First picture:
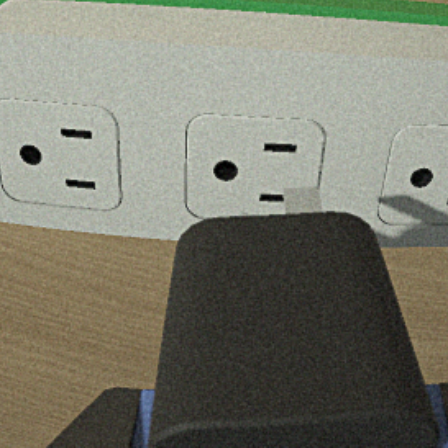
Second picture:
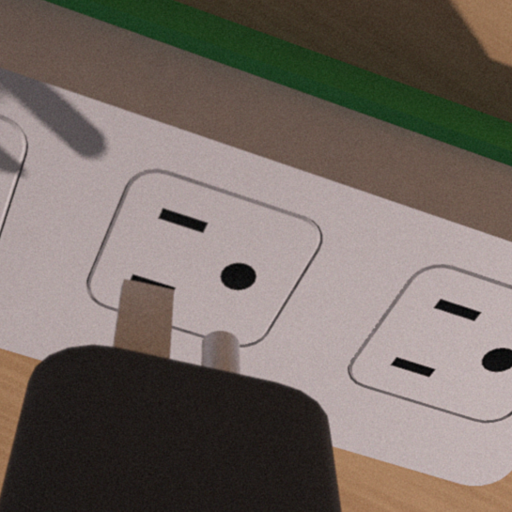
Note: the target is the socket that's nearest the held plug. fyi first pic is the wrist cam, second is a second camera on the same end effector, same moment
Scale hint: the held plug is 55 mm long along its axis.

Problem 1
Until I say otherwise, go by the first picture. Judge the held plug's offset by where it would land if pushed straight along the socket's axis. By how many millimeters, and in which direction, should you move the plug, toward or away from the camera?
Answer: 1.0 mm toward the camera

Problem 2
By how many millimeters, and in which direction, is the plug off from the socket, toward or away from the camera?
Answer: 1.0 mm away from the camera

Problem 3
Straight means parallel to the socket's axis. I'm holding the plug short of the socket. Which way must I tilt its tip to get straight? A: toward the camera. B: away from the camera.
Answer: A

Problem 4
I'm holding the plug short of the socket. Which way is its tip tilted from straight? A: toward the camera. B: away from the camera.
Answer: B

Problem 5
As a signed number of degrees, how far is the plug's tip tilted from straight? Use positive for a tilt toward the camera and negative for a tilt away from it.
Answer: -2°

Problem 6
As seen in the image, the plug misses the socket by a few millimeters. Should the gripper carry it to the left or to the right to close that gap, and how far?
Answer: To the left, 3.5 mm

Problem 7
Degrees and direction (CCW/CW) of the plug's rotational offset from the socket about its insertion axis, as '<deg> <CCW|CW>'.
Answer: 6 CCW

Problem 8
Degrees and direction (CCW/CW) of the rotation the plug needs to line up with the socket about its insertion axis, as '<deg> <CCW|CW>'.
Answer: 6 CW

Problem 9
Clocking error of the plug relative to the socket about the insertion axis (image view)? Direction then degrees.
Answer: CCW 6 deg
